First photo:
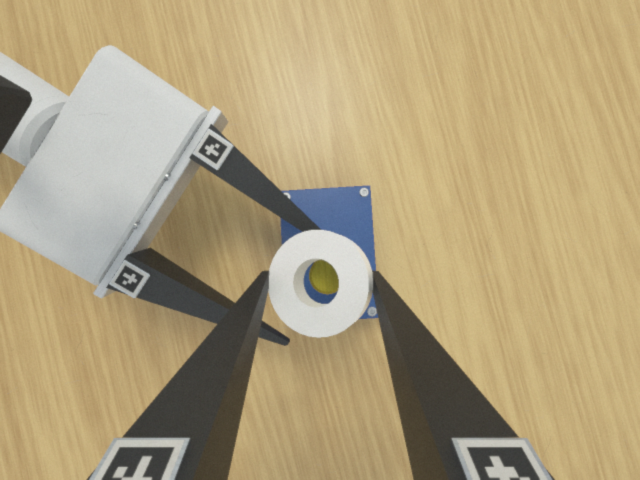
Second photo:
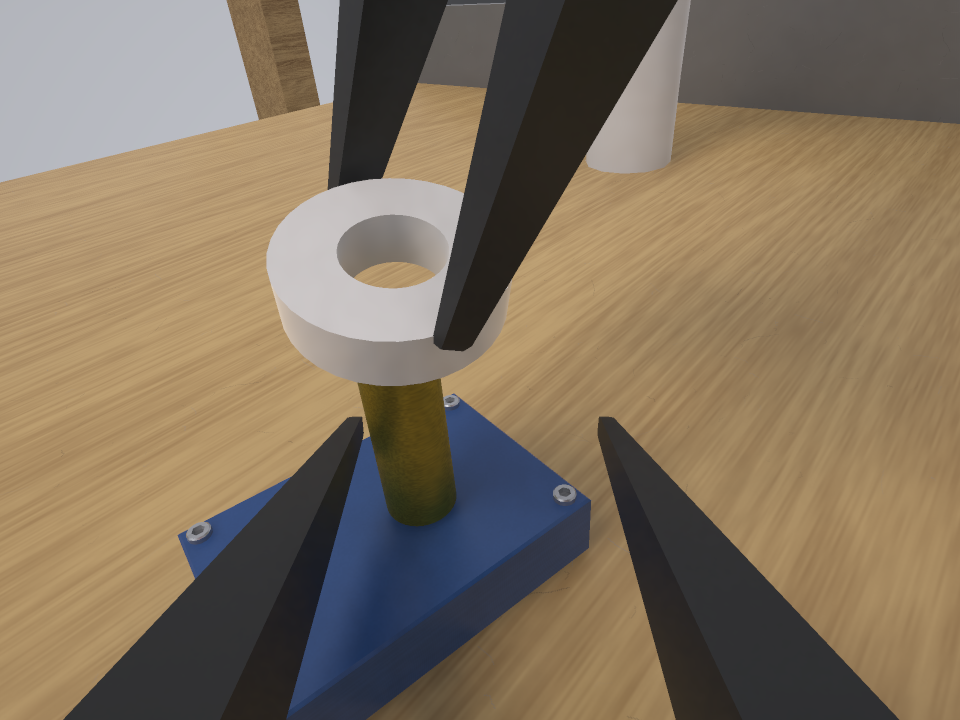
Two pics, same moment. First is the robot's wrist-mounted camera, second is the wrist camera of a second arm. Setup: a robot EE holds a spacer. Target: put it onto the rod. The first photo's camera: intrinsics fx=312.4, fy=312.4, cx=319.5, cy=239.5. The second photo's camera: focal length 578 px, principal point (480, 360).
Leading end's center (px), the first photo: (324, 281)
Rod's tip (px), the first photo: (327, 275)
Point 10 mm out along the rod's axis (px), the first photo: (327, 277)
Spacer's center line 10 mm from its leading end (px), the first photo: (318, 282)
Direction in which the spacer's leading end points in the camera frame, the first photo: [0.32, 0.08, 0.95]
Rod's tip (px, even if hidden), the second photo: (389, 328)
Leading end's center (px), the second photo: (396, 296)
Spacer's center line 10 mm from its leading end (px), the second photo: (394, 263)
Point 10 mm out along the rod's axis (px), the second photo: (382, 291)
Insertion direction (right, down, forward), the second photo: [0.07, 0.82, 0.56]
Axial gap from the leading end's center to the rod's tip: 8.5 mm
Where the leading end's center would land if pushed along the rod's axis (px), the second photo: (401, 327)
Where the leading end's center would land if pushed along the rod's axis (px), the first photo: (324, 279)
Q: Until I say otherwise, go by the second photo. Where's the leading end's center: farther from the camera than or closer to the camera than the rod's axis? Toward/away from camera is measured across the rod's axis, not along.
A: Closer
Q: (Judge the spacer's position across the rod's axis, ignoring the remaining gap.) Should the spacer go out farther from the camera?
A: Yes
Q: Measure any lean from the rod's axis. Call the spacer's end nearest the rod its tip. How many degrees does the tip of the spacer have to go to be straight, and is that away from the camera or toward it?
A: 18°, toward the camera
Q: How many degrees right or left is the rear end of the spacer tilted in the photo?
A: 4° right.
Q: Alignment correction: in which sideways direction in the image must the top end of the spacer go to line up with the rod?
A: Left
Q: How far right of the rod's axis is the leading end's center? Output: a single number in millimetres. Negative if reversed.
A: +2.8
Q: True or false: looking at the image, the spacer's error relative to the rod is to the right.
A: True
